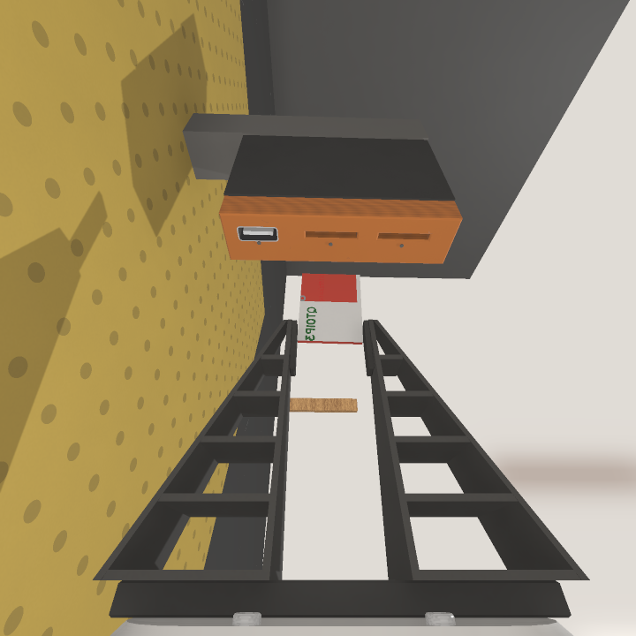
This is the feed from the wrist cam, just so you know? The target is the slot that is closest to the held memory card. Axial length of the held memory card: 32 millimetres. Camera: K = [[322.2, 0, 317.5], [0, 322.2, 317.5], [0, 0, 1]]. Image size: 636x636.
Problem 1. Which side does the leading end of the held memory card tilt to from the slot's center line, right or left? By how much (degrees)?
Right, 2°

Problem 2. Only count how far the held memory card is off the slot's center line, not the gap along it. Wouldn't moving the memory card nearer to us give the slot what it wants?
No

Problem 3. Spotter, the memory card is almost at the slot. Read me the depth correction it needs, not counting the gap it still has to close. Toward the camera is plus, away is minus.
-3.8 mm

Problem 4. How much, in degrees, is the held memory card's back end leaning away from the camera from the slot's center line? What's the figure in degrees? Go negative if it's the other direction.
+5

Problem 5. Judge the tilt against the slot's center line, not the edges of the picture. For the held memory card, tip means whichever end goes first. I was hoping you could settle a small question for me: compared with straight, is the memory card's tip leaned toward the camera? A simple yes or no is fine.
Yes
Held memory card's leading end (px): (330, 275)
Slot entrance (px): (331, 235)
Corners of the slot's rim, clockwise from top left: (305, 232), (357, 233), (356, 239), (305, 237)
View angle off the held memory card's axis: 49°
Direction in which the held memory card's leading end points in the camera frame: [0.03, -0.84, 0.54]
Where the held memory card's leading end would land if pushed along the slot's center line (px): (329, 229)
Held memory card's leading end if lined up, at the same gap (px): (333, 281)
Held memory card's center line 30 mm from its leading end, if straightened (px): (333, 333)
